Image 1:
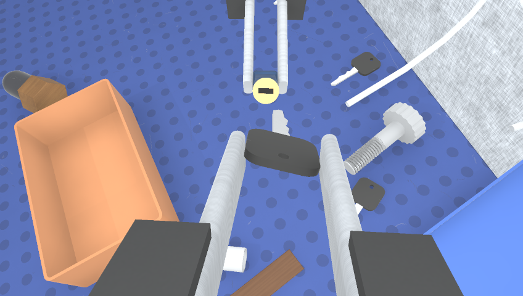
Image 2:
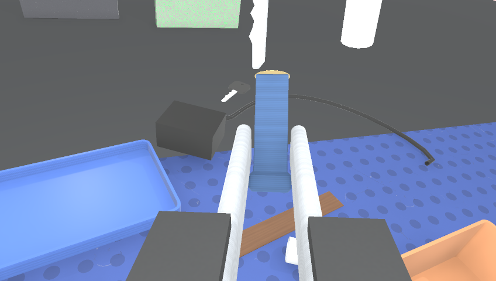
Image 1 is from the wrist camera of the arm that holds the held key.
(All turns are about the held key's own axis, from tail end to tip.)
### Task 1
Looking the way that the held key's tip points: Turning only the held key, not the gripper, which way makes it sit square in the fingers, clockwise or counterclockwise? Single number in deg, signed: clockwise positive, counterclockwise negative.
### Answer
-13
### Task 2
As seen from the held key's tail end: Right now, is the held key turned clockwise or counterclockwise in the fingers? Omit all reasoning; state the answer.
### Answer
clockwise
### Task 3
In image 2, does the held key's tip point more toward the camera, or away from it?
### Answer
toward
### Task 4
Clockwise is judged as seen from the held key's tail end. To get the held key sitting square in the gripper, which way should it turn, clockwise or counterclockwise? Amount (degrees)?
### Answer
counterclockwise, 13 degrees
